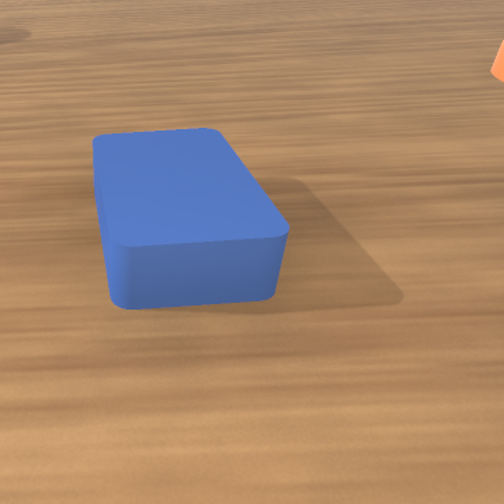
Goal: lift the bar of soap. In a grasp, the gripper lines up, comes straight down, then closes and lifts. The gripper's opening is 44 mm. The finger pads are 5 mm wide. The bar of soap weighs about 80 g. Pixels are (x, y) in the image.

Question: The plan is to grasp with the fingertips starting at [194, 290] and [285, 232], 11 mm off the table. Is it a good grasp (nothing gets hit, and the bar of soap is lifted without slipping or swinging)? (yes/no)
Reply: no
